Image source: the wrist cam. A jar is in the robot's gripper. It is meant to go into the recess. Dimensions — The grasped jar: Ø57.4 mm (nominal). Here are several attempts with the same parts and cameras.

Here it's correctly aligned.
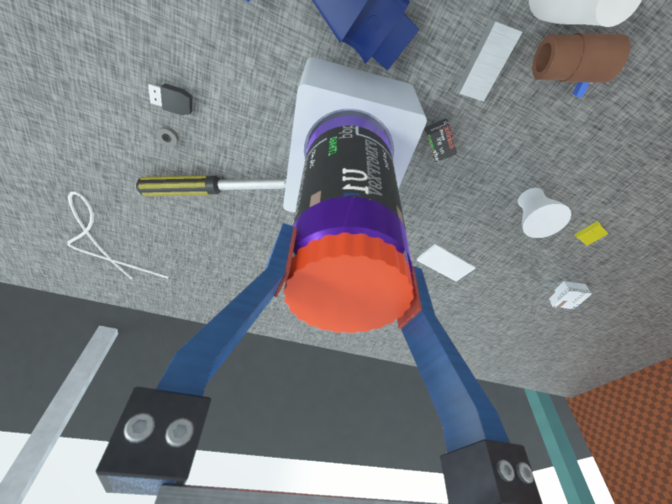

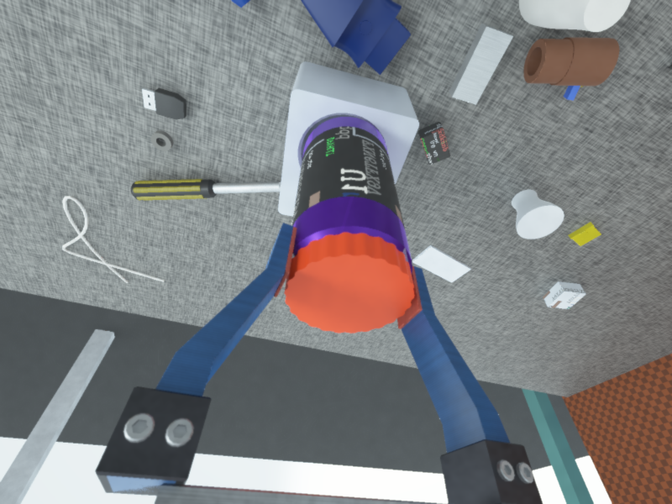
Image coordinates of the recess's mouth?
(342, 158)
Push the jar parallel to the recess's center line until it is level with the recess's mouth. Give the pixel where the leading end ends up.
(345, 155)

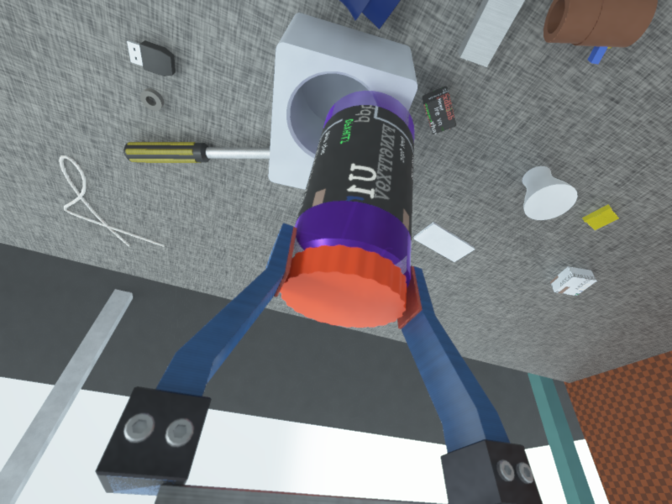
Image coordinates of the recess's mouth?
(334, 123)
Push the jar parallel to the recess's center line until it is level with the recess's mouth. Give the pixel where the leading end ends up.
(369, 128)

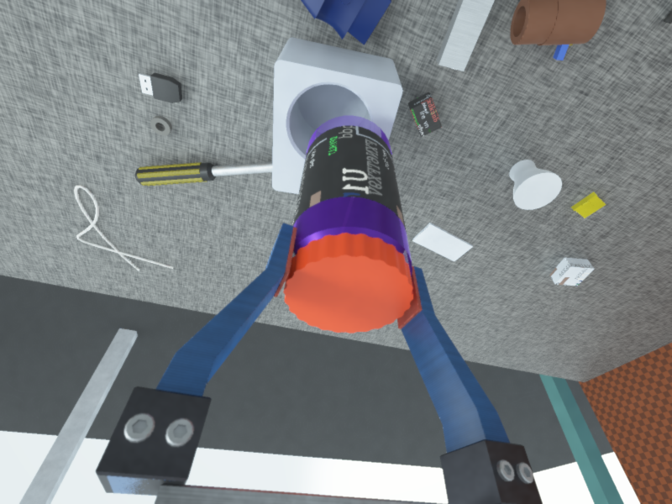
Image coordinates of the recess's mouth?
(330, 129)
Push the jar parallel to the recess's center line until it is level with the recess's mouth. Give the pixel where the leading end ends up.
(349, 142)

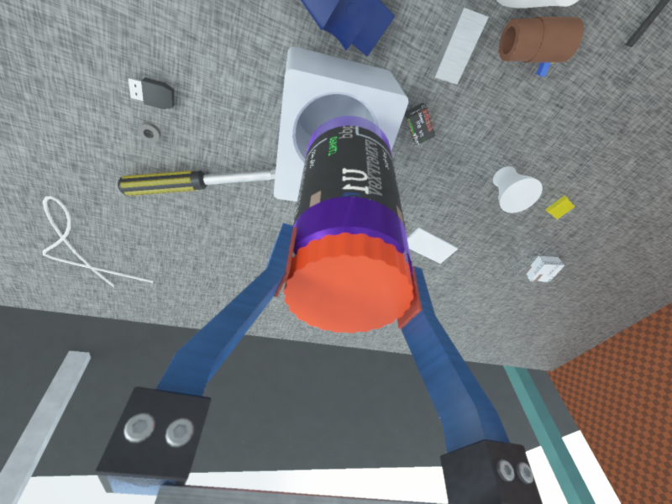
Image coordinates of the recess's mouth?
(336, 137)
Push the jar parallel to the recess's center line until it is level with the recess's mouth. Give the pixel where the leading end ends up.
(346, 143)

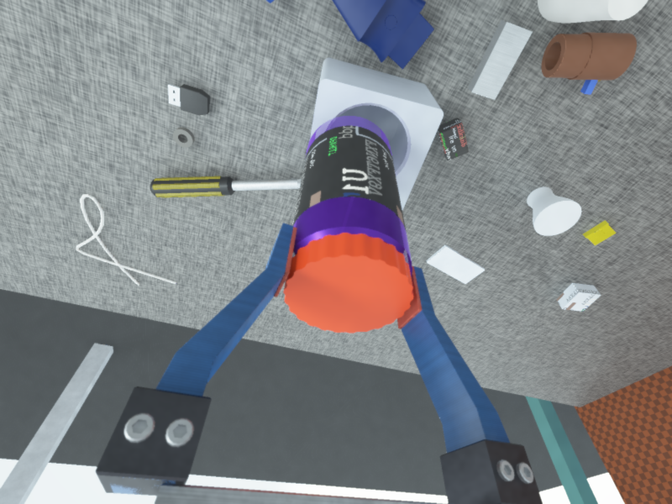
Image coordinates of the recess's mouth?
(366, 149)
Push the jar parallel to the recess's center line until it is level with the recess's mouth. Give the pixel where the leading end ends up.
(348, 151)

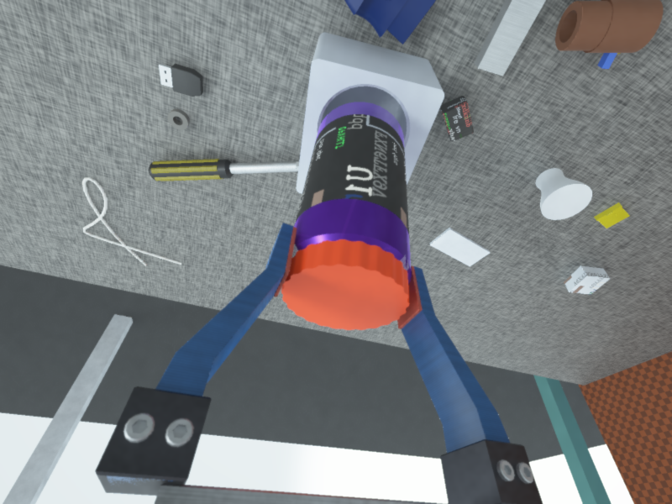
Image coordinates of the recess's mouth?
(363, 133)
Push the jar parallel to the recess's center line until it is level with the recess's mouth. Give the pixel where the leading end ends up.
(360, 136)

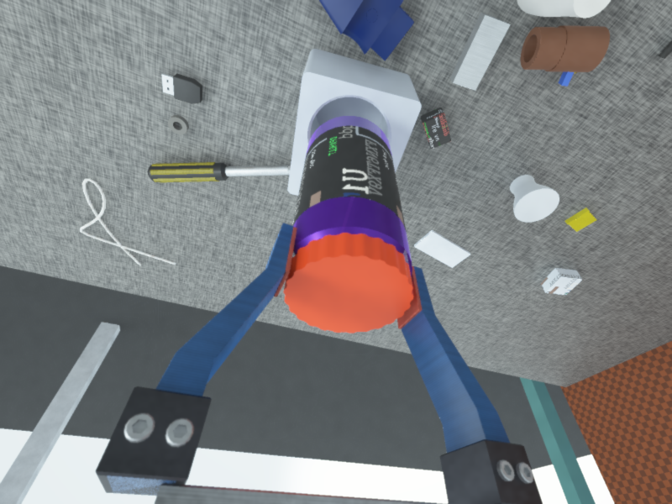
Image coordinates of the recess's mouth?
(349, 139)
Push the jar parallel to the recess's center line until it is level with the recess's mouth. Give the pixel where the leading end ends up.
(349, 138)
